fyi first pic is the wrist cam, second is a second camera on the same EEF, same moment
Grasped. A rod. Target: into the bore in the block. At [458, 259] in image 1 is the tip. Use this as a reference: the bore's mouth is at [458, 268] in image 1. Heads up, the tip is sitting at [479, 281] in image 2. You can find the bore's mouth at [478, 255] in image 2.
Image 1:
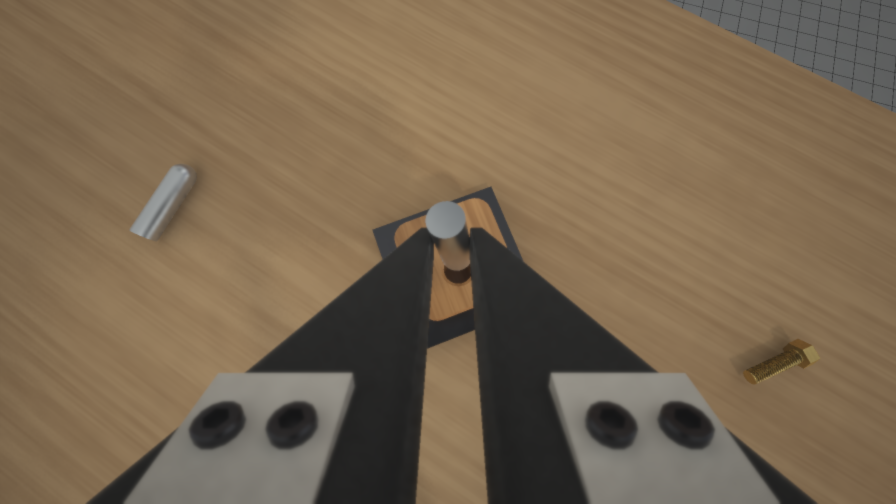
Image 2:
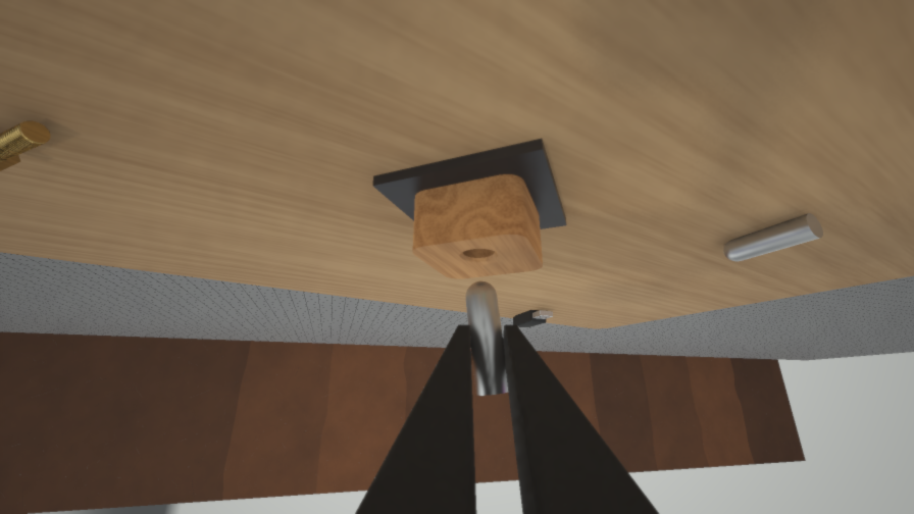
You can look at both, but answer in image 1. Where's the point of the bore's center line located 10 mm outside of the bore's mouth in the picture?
[458, 264]
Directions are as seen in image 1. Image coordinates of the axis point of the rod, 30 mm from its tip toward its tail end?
[447, 227]
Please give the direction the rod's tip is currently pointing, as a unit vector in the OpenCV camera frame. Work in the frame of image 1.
[0.11, 0.32, 0.94]
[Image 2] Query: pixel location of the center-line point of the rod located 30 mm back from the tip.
[490, 374]
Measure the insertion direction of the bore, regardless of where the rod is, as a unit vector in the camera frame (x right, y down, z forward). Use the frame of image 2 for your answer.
[0.00, -0.94, 0.35]
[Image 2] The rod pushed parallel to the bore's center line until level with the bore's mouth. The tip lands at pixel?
[478, 257]
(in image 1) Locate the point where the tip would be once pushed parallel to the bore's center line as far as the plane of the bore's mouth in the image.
[457, 263]
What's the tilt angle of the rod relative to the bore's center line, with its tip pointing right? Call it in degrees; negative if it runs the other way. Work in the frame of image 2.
-6
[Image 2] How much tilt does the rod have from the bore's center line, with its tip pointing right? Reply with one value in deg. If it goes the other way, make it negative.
-6
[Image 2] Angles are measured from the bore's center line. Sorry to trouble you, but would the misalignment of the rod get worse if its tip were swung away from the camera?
No
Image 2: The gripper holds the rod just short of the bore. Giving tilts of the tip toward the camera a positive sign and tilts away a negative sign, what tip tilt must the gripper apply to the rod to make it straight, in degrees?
-7°
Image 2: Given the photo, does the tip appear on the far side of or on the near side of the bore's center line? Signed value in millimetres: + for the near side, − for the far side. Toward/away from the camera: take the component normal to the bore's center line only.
-1.9
